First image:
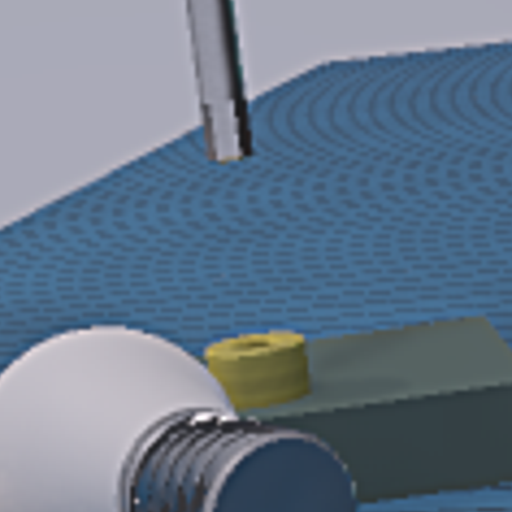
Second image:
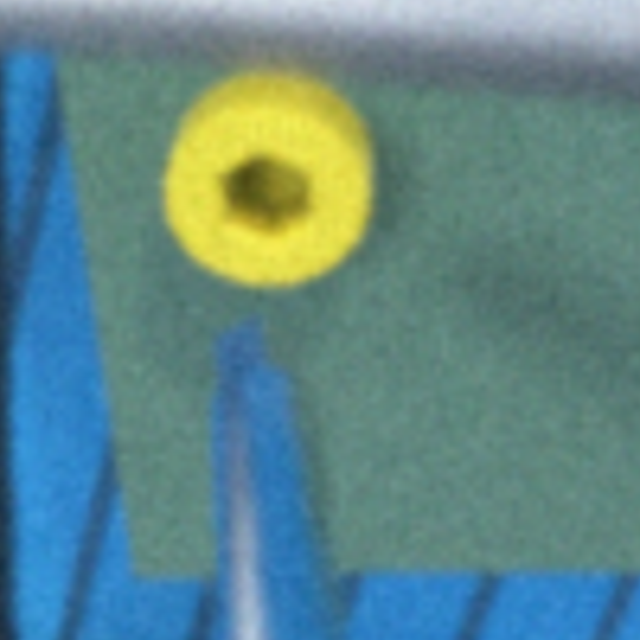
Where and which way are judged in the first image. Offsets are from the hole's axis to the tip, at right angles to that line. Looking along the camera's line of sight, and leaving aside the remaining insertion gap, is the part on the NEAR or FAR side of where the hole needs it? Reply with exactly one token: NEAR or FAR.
FAR

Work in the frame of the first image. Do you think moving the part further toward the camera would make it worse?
No

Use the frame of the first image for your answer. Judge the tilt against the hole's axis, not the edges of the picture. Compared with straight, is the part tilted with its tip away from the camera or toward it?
It's tilted with its tip toward the camera.
